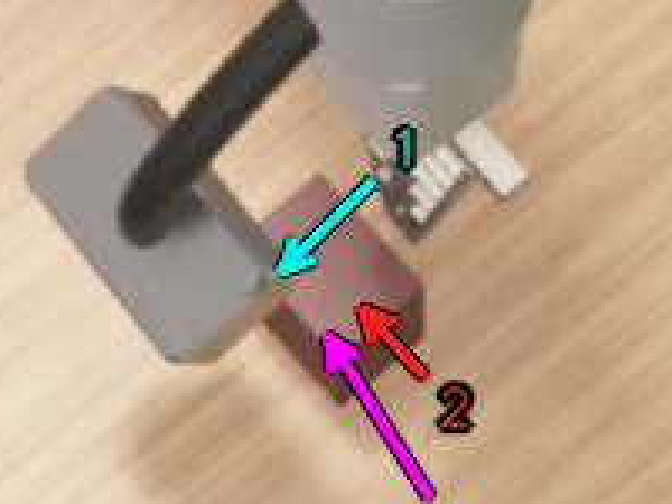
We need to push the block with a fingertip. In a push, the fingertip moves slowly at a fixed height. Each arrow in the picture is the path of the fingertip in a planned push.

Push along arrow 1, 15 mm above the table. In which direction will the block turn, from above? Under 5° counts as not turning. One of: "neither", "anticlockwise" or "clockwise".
anticlockwise
